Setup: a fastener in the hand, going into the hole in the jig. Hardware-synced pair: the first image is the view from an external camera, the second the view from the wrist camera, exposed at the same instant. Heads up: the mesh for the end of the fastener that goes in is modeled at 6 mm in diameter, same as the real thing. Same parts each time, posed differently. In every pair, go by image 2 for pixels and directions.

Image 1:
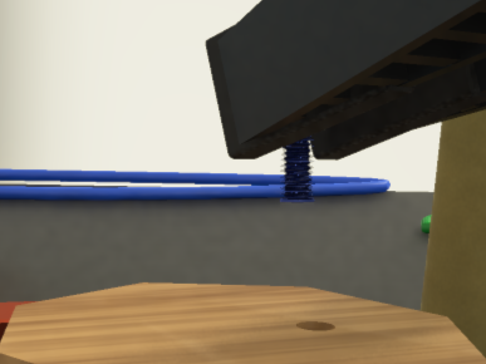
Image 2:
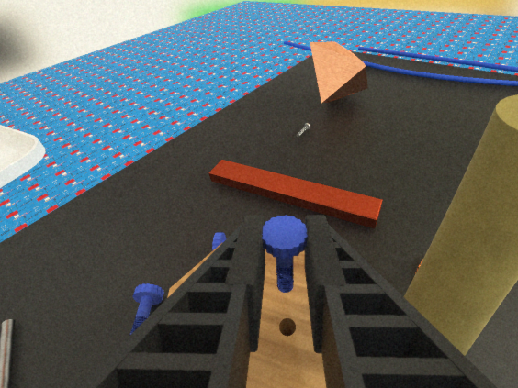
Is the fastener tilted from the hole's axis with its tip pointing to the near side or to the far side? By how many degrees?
6° to the near side
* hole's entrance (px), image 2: x=287, y=326
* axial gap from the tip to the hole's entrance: 20.0 mm

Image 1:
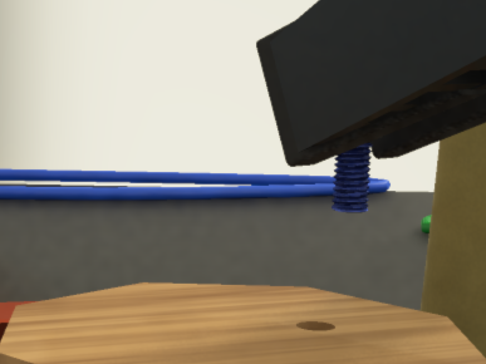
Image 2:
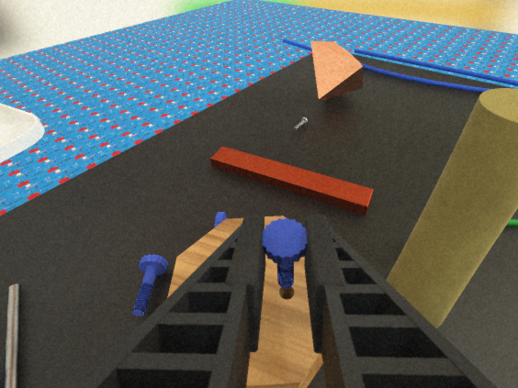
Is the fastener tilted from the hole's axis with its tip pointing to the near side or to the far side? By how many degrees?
1° to the far side
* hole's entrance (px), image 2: x=286, y=292
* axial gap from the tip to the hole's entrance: 20.5 mm
